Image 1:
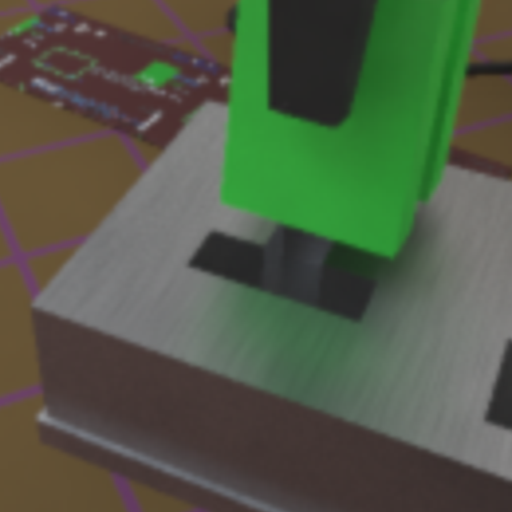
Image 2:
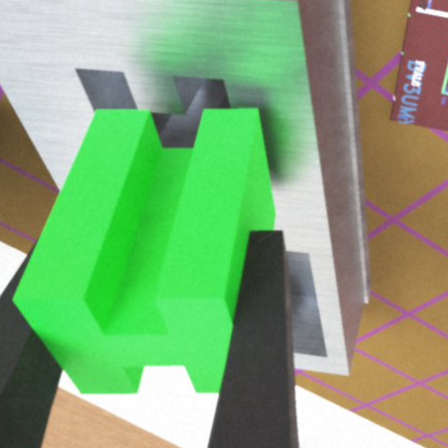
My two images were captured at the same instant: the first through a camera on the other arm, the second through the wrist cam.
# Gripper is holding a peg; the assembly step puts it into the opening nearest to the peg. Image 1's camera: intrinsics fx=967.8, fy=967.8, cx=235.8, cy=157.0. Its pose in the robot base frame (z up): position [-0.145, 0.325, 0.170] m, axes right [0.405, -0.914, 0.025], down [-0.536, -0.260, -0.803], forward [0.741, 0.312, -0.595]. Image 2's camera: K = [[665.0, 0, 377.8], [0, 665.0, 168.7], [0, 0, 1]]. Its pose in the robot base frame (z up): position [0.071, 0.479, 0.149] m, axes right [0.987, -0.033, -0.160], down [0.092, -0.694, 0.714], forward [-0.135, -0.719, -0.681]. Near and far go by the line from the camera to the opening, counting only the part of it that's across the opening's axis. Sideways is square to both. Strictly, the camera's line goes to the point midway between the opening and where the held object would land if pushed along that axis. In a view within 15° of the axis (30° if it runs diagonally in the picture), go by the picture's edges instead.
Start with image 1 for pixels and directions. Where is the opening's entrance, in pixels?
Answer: [303, 237]
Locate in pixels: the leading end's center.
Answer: [335, 190]
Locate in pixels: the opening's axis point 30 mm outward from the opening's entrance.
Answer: [313, 115]
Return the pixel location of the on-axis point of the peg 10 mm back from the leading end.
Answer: [342, 147]
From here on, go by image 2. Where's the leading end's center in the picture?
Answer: [193, 166]
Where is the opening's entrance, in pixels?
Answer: [168, 131]
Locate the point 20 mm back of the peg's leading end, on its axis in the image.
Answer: [176, 231]
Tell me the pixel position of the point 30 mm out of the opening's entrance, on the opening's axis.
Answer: [115, 226]
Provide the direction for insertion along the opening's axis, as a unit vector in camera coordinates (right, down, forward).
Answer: [0.16, -0.71, 0.68]
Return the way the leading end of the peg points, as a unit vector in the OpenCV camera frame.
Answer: [-0.01, -0.72, 0.70]
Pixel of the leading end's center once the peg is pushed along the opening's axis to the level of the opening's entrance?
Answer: [203, 145]
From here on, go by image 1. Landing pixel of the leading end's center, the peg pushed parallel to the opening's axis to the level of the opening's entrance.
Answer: [332, 218]
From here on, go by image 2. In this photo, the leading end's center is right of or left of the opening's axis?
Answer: right
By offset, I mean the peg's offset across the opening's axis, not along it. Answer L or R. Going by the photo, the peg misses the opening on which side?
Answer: R
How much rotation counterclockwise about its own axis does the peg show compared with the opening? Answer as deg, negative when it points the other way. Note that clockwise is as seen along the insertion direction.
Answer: -2
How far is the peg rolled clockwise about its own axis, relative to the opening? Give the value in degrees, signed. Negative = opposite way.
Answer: 2
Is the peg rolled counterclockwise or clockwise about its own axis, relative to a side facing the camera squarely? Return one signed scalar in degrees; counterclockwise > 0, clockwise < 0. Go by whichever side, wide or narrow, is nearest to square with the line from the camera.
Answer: 21
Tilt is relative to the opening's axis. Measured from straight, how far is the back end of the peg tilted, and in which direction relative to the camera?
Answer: 5°, toward the camera
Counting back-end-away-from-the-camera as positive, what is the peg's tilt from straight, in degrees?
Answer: -5 degrees
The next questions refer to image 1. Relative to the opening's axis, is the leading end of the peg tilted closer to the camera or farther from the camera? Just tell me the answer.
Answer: closer
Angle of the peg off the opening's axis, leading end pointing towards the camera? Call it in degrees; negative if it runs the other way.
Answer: 9
